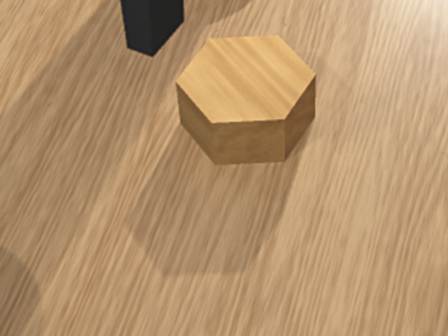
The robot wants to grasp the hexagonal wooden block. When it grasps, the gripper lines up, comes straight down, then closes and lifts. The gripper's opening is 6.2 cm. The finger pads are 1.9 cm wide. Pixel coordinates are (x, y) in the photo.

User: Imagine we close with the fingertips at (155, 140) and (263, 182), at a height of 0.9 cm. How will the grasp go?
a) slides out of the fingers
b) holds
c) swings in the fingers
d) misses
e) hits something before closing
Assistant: a
